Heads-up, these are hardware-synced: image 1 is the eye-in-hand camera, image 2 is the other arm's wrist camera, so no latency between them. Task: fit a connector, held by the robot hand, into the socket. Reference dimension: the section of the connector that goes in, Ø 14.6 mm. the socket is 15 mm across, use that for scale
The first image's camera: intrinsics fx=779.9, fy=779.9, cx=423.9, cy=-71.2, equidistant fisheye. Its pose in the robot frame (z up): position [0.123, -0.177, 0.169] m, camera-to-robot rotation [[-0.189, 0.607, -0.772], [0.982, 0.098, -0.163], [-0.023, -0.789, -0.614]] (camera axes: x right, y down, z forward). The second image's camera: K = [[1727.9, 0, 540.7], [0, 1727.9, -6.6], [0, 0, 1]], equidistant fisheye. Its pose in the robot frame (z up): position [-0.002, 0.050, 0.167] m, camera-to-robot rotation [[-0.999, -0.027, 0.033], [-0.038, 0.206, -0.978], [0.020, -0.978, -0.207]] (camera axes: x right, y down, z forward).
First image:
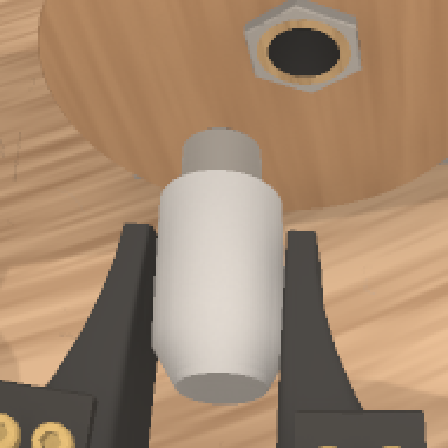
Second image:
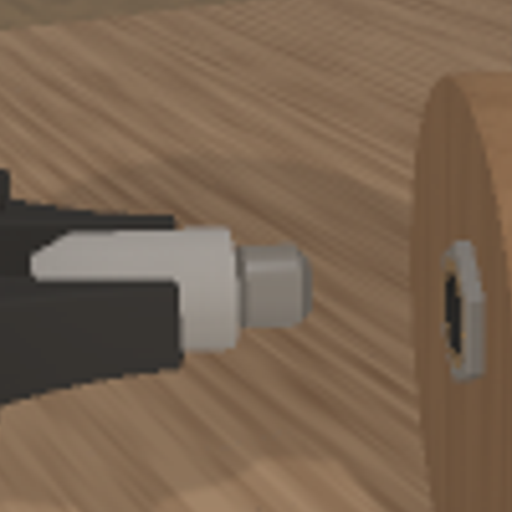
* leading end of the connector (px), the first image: (222, 144)
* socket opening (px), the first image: (303, 53)
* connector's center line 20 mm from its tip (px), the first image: (220, 234)
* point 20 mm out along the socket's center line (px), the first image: (301, 130)
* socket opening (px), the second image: (453, 313)
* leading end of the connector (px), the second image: (307, 284)
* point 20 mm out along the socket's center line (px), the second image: (337, 320)
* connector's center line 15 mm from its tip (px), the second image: (223, 288)
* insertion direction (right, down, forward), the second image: [0.97, -0.03, 0.24]
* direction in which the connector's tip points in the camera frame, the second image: [0.95, -0.02, 0.31]
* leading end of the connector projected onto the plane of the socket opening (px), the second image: (437, 276)
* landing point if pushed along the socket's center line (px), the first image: (232, 53)

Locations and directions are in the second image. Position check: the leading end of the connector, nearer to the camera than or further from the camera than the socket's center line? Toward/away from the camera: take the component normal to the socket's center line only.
further

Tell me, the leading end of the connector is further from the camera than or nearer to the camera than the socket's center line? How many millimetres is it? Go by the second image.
13.3 mm further
